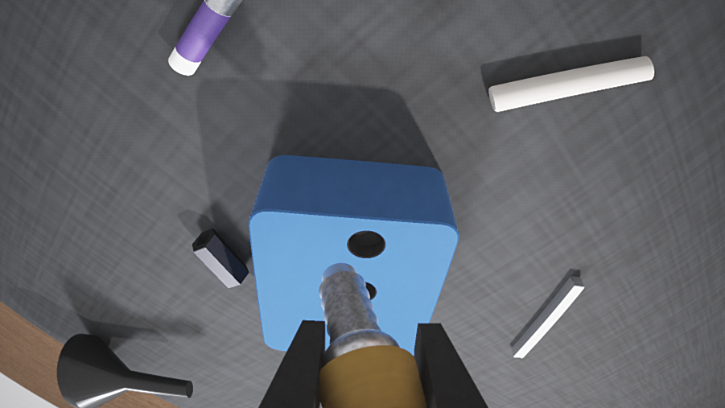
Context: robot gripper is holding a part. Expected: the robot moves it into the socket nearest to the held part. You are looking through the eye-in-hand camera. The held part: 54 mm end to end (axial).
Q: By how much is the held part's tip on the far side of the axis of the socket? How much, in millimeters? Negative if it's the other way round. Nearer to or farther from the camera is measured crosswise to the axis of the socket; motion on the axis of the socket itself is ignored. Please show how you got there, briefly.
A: Tip at (338, 275), socket at (366, 244)
Gap along the axis ≈ 15.9 mm
Pushed straight in, it lands at (341, 240)
Its miss has a component of 4.0 px towards the camera
Scale that way ≈ 2.14 px/mm
Offset = 4.0 / 2.14 = 1.9 mm
Answer: -1.9
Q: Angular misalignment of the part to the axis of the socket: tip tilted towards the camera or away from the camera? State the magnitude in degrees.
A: Away, 6°
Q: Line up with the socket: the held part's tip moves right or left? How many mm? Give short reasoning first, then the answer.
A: Tip at (338, 275), socket at (366, 244)
Gap along the axis ≈ 15.9 mm
Pushed straight in, it lands at (341, 240)
Its miss has a component of 25.3 px left
Scale that way ≈ 2.97 px/mm
Offset = 25.3 / 2.97 = 8.5 mm
Answer: Right, 8.5 mm
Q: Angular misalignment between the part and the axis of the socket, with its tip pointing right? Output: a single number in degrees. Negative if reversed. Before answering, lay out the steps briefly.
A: Tip at (338, 275)
30 mm back along its center line: (359, 352)
If it were straight, that would be at (333, 359)
The difference has a component of 25.8 px right
At about 3.87 px/mm, that's 25.8 / 3.87 = 6.7 mm
Its rear end leans asin(6.7 / 30) = 13° that way, so its tip points left
Answer: -13
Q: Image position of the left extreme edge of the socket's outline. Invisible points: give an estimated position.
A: (348, 244)
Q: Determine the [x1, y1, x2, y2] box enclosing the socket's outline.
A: [348, 231, 384, 257]
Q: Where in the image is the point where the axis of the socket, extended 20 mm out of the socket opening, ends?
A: (366, 290)
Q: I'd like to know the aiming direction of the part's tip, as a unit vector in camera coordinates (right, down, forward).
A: [-0.20, -0.52, 0.83]
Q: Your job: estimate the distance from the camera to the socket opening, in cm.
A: 14.2 cm
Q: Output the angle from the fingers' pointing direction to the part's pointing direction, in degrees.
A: 17°
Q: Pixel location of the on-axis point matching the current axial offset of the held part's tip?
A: (366, 280)
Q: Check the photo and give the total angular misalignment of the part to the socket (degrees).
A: 14°
